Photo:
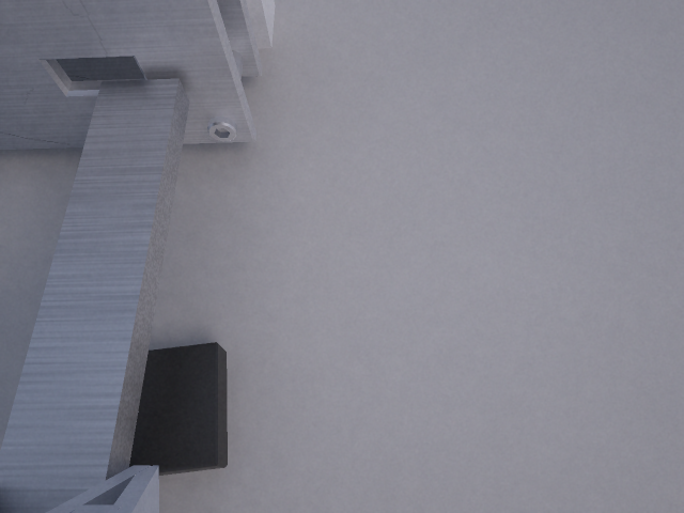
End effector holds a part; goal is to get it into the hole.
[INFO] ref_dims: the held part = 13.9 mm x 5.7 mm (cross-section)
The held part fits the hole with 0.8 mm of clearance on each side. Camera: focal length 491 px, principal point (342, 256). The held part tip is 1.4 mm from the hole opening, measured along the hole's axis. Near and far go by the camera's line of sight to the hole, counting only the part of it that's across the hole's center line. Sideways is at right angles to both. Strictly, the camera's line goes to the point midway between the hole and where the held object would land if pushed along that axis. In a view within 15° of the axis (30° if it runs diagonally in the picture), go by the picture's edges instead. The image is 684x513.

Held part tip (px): (146, 92)
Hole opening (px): (98, 77)
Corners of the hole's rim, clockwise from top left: (44, 62), (132, 59), (149, 90), (67, 93)
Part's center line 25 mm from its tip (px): (120, 211)
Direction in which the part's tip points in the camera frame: [-0.01, -0.90, 0.43]
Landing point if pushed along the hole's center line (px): (148, 86)
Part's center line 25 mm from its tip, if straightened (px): (120, 210)
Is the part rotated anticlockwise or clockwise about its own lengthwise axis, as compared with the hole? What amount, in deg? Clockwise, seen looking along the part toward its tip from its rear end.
0°
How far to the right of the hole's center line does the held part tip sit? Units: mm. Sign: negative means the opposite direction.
8.0
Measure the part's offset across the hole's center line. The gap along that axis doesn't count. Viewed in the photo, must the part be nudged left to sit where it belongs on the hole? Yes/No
Yes
